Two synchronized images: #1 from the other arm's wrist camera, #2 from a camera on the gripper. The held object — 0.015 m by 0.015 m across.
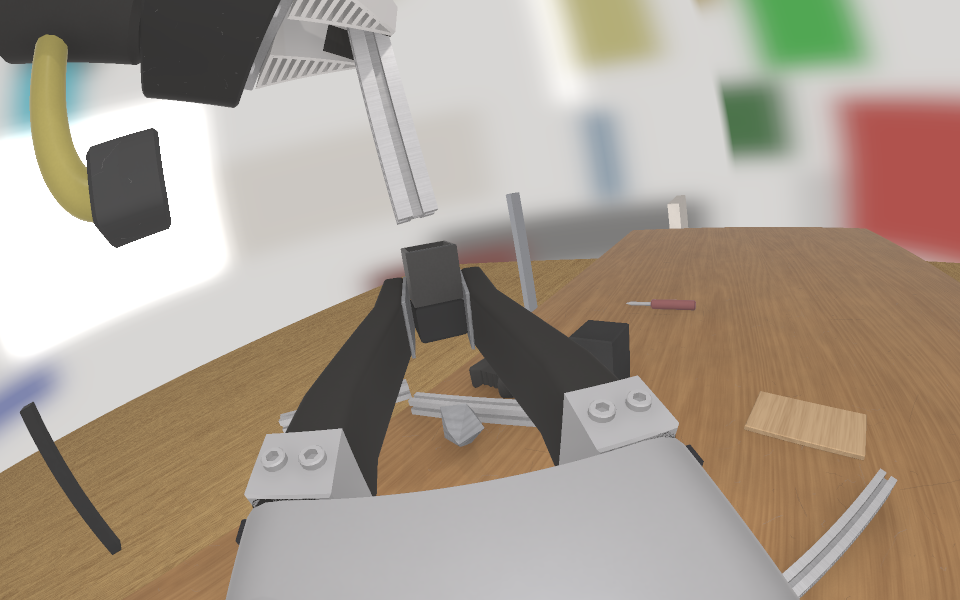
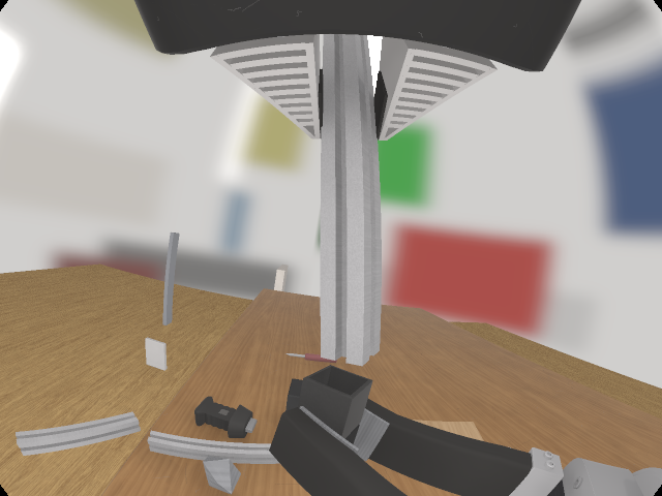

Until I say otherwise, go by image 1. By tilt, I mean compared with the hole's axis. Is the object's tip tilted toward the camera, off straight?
Yes.

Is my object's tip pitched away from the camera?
No.

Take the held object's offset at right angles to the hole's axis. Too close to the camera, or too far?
Too close.

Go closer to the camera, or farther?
Farther.

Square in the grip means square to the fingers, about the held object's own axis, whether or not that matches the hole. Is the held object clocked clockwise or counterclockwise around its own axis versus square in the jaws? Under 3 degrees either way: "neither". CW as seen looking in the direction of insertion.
Clockwise

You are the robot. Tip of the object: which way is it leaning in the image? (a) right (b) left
a

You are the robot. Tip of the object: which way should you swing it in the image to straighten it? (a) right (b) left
b

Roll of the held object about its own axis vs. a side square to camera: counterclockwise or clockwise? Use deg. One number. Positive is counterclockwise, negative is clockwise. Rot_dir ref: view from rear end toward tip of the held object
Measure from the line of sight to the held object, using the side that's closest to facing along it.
+7

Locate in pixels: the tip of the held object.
(416, 217)

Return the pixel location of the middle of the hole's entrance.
(426, 246)

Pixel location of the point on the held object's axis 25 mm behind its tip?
(399, 156)

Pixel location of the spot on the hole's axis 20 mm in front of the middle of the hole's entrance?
(419, 195)

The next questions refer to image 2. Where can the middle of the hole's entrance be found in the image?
(339, 379)

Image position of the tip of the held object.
(351, 354)

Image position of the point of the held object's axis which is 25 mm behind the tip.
(352, 282)

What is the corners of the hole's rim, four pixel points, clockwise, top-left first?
(308, 377), (331, 366), (368, 379), (350, 395)

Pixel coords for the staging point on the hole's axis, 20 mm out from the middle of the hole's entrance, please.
(351, 329)

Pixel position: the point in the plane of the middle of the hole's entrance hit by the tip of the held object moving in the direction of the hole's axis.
(344, 384)

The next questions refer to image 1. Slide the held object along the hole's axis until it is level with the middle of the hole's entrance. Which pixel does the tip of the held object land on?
(421, 247)
